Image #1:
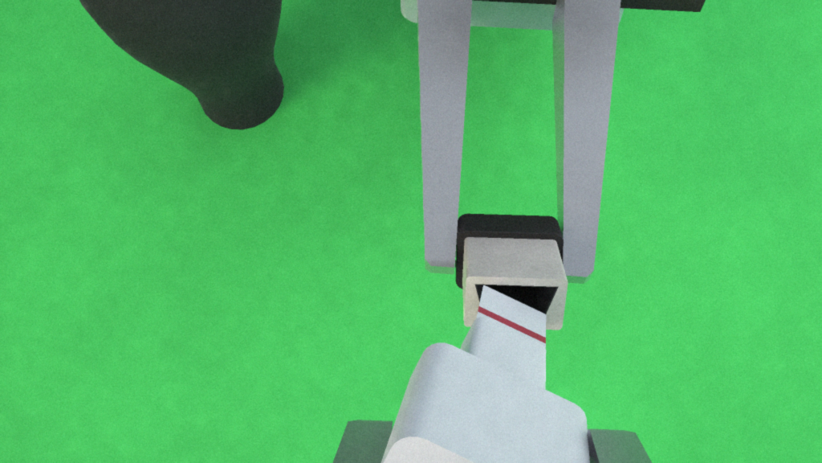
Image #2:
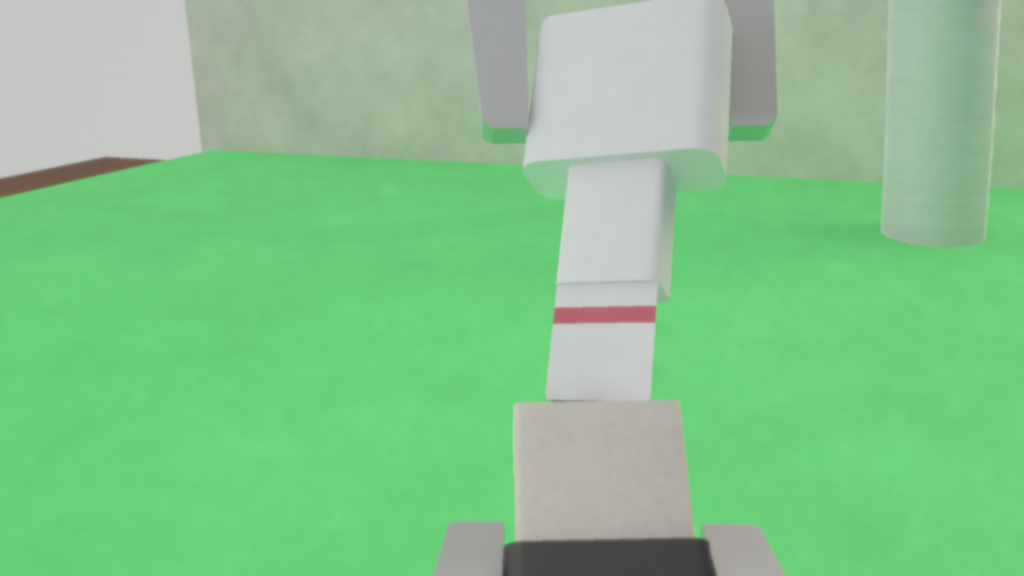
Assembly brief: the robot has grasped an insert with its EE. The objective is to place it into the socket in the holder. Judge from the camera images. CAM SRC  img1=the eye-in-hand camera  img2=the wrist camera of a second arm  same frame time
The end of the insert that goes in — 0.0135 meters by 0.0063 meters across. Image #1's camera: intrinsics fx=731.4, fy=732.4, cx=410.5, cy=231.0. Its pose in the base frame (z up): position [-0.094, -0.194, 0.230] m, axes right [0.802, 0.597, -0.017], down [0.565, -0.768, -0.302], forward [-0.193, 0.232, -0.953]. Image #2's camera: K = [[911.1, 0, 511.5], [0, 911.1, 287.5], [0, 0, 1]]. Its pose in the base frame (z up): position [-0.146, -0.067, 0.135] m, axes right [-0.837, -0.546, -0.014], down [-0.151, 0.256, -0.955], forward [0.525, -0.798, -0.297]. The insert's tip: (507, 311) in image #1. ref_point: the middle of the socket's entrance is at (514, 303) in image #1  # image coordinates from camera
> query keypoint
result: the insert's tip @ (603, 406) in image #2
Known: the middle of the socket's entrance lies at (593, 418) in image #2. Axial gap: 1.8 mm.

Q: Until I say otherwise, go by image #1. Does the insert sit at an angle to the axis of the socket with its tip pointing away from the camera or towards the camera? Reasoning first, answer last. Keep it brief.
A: If it were straight, the insert would be seen about 34° from end-on
It's seen about 26° from end-on
Its tail end leans 34 - 26 = 8° towards the camera, so its tip points away from the camera
Answer: away
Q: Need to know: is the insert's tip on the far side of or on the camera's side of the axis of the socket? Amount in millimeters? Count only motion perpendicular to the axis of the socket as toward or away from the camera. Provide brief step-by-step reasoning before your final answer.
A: Image #1: tip at (507, 311), socket at (514, 303)
Image #2: tip at (603, 406), socket at (593, 418)
Let g be the gap along the axis, d the offset away from image #1's camera, and s the offset to the right in image #1
s ≈ -1.6 mm
In image #1 it looks 1.4 mm out along the axis: 0.55 g + 0.84 d + 0.01 s = 1.4
In image #2 it looks 1.4 mm out along the axis: 0.94 g - 0.32 d + 0.1 s = 1.4
Solving: g = 1.8 mm, d = 0.5 mm
Answer: far side, 0.5 mm
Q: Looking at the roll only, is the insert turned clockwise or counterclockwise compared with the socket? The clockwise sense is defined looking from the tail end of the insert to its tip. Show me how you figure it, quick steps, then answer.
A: Across its tip, its midline runs from (479, 298) to (536, 325)
Matched to the socket, that would run from (476, 308) to (539, 314)
So it's rolled about 22° clockwise
Answer: clockwise
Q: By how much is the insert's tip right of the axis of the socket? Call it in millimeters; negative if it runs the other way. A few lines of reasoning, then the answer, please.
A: Tip at (507, 311), socket at (514, 303)
Gap along the axis ≈ 1.8 mm
Pushed straight in, it lands at (507, 306)
Its miss has a component of 8.1 px left
Scale that way ≈ 5.06 px/mm
Offset = 8.1 / 5.06 = 1.6 mm
Answer: -1.6
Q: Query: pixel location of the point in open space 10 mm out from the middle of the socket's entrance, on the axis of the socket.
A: (519, 332)
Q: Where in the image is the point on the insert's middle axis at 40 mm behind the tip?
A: (492, 430)
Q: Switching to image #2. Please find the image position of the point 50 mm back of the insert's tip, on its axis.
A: (631, 69)
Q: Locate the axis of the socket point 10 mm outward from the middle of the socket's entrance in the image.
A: (588, 344)
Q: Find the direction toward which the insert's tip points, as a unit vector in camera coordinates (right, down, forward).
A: [-0.12, 0.93, -0.35]
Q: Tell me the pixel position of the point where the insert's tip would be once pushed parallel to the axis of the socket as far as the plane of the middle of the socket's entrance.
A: (604, 420)
